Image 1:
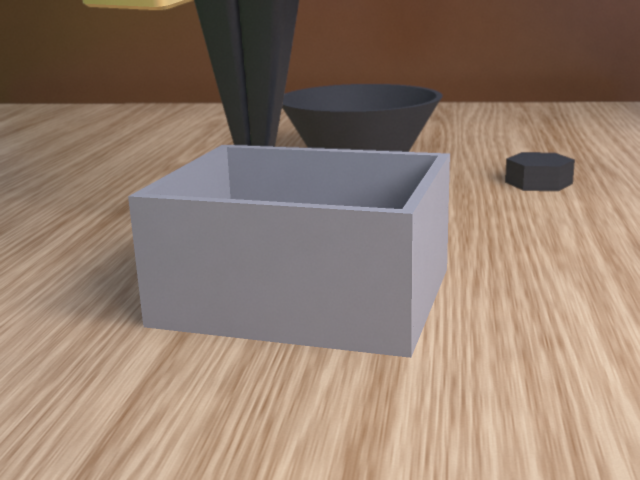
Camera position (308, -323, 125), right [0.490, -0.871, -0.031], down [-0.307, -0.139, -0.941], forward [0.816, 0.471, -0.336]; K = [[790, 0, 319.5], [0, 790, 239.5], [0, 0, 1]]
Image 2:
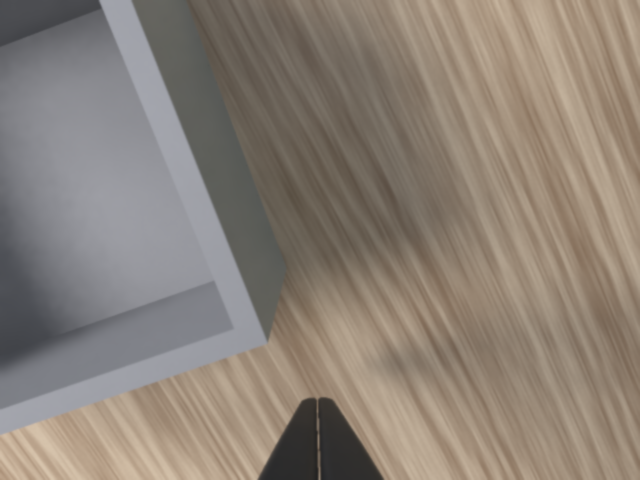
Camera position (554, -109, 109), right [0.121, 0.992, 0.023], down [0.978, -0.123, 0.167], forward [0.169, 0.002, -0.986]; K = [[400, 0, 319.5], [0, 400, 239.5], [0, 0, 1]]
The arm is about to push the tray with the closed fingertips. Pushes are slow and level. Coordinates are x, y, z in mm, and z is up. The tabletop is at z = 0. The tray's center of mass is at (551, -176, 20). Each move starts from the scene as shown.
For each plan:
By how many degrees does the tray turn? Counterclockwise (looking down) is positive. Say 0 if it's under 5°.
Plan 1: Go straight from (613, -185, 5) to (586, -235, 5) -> -16
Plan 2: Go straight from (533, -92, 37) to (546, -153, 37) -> 0
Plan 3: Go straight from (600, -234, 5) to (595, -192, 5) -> 24
